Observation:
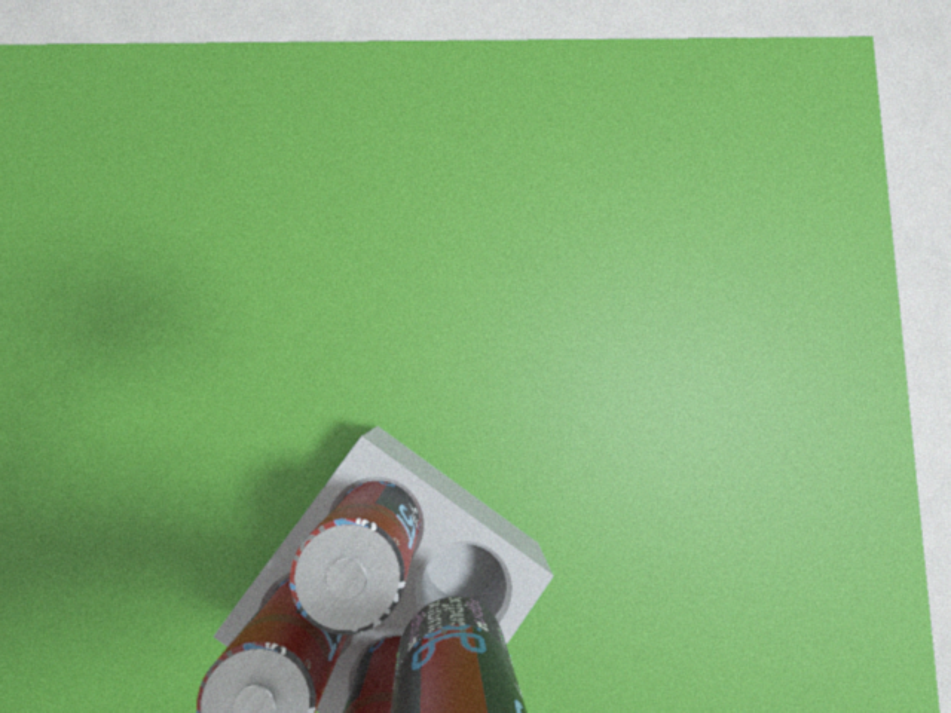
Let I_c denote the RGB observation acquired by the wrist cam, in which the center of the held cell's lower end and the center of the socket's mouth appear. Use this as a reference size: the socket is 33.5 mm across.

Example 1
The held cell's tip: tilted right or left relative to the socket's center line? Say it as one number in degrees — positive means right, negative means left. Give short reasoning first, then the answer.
Tip at [452, 652]
20 mm back along its center line: [456, 705]
If it were straight, that would be at [450, 710]
The difference has a component of 6.1 px right
At about 3.94 px/mm, that's 6.1 / 3.94 = 1.5 mm
Its tail end leans asin(1.5 / 20) = 4° that way, so its tip points left
Final answer: -4
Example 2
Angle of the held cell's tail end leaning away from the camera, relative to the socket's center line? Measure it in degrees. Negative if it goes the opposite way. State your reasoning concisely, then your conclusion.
If it were straight, the held cell would be seen about 35° from end-on
It's seen about 32° from end-on
Its tail end leans 35 - 32 = 3° closer to the camera, so its tip points farther from the camera
Final answer: -3
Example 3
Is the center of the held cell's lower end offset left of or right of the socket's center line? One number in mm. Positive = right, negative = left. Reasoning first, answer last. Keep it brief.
Tip at [452, 652], socket at [464, 590]
Gap along the axis ≈ 29.7 mm
Pushed straight in, it lands at [453, 595]
Its miss has a component of 10.7 px left
Scale that way ≈ 2.59 px/mm
Offset = 10.7 / 2.59 = 4.1 mm
Final answer: -4.1
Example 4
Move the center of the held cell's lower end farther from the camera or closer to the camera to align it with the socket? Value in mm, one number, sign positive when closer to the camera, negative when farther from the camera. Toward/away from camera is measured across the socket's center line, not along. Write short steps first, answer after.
Tip at [452, 652], socket at [464, 590]
Gap along the axis ≈ 29.7 mm
Pushed straight in, it lands at [453, 595]
Its miss has a component of 5.1 px farther from the camera
Scale that way ≈ 2.66 px/mm
Offset = 5.1 / 2.66 = 1.9 mm
Final answer: +1.9
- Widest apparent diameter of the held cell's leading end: 117 px
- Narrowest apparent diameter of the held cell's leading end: 104 px
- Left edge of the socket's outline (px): [420, 591]
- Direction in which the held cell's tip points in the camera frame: [-0.12, 0.10, 0.99]
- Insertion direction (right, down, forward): [-0.04, 0.04, 1.00]
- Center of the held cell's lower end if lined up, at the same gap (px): [465, 645]
